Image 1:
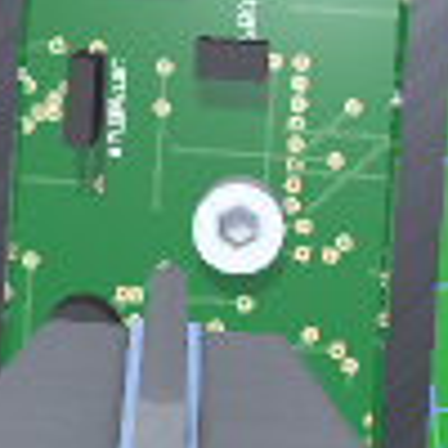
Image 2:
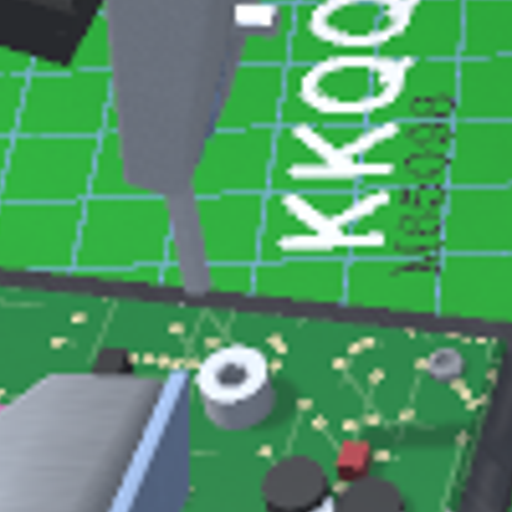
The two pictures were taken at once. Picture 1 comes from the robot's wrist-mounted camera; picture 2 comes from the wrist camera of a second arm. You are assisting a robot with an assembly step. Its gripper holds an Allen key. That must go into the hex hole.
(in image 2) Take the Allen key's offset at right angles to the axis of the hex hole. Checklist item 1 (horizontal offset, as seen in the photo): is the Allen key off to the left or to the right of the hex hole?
Left
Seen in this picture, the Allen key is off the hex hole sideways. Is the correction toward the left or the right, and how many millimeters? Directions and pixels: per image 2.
Toward the right, 1.1 mm
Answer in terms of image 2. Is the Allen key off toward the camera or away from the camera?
toward the camera
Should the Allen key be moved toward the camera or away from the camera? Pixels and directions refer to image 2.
away from the camera
